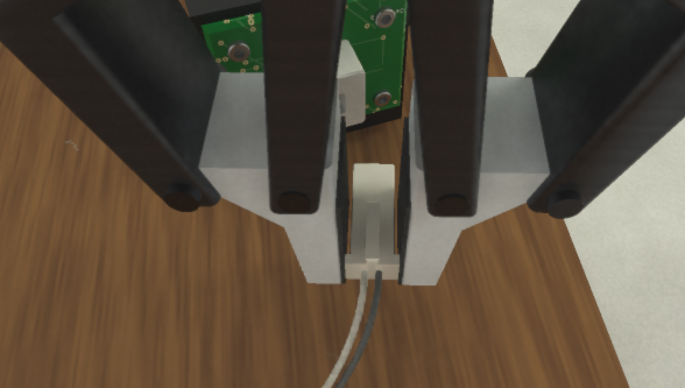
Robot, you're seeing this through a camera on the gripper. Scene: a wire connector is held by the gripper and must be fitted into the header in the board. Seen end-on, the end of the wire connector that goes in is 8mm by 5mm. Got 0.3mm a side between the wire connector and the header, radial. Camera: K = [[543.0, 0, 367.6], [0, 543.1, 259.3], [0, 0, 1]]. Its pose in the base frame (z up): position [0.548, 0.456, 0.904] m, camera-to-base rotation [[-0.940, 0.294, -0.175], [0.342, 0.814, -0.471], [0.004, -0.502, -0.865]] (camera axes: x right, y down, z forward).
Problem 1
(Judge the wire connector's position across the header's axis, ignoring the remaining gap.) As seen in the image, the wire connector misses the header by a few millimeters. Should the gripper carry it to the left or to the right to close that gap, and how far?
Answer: To the left, 3 mm

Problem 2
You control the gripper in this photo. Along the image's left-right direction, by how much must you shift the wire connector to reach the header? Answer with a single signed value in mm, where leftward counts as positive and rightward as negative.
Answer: +3 mm

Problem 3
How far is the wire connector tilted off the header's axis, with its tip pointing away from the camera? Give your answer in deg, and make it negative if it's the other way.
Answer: 6

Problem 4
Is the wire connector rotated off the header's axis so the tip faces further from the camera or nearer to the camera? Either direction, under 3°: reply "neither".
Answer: further

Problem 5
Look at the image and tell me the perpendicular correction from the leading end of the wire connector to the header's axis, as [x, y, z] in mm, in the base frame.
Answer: [4.2, 0.0, 2.3]

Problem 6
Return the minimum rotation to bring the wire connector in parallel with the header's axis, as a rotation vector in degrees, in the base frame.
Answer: [0, 0, 21]

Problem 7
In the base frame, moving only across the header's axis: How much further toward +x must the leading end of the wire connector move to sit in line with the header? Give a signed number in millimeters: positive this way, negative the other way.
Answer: 4

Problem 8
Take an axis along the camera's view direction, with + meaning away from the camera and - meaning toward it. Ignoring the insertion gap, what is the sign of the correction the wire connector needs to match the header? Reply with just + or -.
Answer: -

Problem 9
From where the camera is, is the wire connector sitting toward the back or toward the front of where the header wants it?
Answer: back

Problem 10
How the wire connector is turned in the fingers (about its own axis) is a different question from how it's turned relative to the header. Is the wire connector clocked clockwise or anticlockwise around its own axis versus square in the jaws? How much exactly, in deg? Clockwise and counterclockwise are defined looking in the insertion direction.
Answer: 0°

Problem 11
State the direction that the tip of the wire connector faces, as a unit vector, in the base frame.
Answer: [-0.36, -0.93, -0.01]

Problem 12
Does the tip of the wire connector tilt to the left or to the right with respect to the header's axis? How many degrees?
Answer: 20° right

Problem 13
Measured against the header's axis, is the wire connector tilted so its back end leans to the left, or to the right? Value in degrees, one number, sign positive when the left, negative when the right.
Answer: 20

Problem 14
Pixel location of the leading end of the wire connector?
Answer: (373, 171)

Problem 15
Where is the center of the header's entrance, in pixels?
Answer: (326, 108)

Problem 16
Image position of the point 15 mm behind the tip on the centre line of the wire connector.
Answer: (372, 234)

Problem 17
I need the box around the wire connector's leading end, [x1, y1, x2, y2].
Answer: [353, 162, 394, 179]

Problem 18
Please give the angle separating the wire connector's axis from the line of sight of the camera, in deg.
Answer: 50

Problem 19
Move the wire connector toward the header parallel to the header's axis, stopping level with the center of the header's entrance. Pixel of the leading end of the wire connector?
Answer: (345, 111)

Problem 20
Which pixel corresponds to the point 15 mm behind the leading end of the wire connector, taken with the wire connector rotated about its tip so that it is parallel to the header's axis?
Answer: (401, 230)
